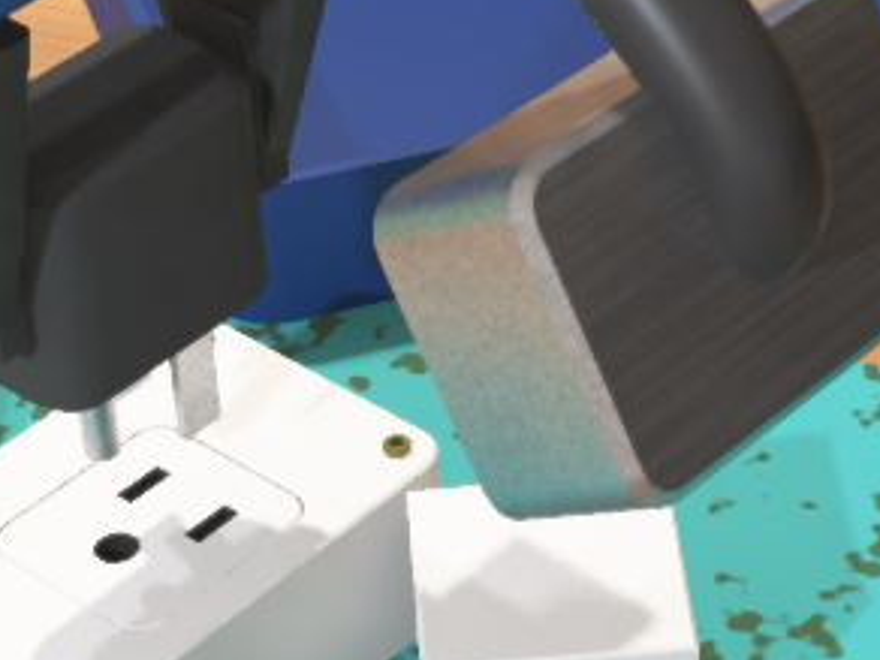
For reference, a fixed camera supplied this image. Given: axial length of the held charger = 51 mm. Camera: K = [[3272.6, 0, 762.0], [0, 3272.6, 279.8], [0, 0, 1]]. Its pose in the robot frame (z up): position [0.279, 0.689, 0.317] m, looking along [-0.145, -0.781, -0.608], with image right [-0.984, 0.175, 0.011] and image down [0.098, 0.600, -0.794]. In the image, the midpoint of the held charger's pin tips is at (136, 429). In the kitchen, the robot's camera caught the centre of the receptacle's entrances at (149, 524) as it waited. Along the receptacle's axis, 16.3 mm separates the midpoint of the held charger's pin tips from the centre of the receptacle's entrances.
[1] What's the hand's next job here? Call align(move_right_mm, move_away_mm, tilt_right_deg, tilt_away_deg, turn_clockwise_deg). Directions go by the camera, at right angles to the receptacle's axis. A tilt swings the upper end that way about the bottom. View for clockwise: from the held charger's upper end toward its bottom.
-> align(0.0, 0.0, 0, 0, 0)

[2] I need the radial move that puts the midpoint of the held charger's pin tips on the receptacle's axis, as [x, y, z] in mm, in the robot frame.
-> [0.0, 0.0, 0.0]

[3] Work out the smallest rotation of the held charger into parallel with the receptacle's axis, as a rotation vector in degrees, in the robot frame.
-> [0, 0, 0]

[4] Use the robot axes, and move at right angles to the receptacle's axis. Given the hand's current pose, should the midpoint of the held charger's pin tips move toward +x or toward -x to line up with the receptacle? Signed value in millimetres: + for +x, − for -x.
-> 0

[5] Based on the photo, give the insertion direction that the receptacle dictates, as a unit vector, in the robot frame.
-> [0.00, 0.00, -1.00]
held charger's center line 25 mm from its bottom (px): (115, 274)
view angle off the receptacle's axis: 49°
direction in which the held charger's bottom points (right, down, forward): [-0.01, 0.80, 0.61]
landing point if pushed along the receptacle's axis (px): (149, 524)
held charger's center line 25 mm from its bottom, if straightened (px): (115, 274)
